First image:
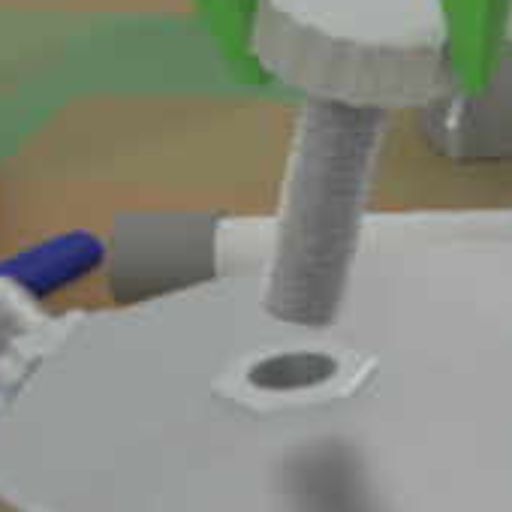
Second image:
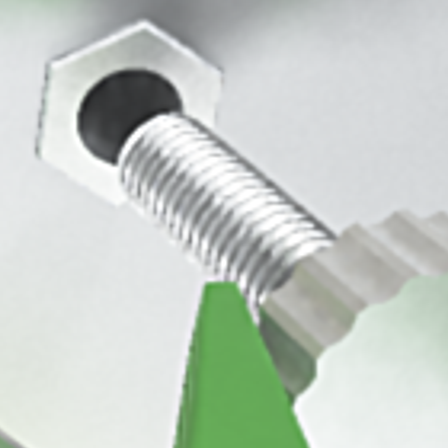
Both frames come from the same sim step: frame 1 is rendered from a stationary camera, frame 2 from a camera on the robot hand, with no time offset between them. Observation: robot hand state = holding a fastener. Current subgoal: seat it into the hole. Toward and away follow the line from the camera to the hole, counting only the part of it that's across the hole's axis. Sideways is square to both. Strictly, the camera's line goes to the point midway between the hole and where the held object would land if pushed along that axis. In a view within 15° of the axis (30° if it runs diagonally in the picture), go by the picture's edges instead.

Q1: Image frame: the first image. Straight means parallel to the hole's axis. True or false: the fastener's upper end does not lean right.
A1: false

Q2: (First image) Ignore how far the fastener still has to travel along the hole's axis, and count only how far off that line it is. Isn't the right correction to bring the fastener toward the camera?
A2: No

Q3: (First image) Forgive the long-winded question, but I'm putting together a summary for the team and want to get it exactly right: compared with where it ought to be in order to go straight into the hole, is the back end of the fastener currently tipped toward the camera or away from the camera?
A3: Toward

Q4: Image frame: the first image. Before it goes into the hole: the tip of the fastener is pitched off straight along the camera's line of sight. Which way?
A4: Away from the lens

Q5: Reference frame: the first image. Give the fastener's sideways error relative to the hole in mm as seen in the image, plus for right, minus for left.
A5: +1.4 mm

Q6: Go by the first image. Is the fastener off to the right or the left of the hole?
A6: It's off to the right.
